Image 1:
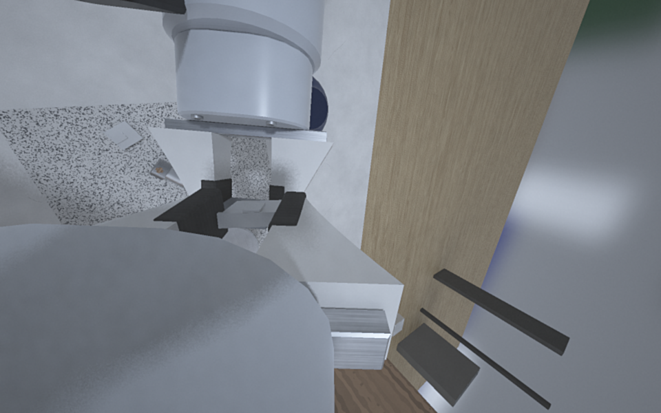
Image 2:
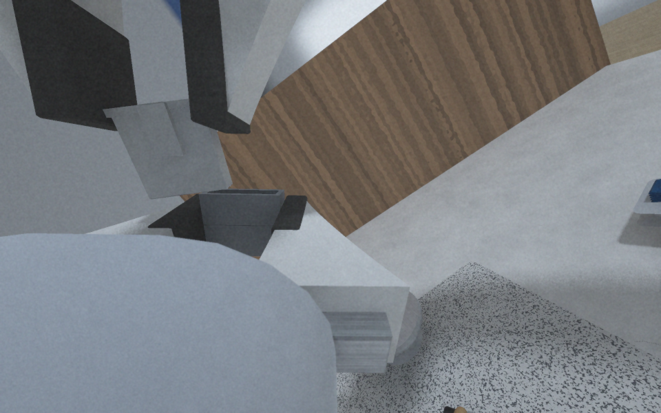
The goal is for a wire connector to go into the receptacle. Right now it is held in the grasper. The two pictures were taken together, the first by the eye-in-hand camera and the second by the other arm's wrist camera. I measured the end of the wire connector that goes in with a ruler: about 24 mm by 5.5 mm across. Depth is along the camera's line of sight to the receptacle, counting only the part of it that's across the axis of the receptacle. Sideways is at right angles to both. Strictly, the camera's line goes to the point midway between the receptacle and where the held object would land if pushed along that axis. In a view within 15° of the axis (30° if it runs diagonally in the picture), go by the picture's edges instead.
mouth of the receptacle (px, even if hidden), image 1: [239, 219]
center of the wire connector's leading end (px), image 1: [261, 205]
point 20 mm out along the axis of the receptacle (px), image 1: [221, 236]
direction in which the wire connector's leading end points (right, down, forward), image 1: [-0.15, -0.23, 0.96]
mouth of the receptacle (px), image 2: [243, 191]
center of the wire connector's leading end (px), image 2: [193, 191]
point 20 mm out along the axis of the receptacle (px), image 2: [238, 134]
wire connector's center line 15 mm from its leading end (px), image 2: [174, 143]
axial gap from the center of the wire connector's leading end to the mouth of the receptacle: 2.0 mm
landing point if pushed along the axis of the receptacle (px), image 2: [194, 197]
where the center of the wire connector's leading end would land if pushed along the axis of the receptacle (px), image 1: [262, 204]

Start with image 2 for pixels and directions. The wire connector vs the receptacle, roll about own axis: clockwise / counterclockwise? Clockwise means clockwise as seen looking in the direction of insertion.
counterclockwise

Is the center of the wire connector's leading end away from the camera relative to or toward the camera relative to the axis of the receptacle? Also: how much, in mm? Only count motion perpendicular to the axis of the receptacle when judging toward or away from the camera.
3.1 mm toward

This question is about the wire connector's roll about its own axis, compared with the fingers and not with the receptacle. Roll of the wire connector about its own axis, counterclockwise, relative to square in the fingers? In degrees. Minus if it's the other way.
2

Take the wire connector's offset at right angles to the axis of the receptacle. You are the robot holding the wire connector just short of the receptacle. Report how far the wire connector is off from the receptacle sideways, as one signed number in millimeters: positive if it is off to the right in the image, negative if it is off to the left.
-15.5 mm

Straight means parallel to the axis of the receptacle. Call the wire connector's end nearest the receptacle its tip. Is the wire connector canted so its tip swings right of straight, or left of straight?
Right

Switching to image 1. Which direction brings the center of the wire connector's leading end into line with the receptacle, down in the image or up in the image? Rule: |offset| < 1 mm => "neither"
down

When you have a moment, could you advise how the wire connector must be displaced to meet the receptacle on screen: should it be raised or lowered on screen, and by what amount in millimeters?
Lowered, 8.6 mm
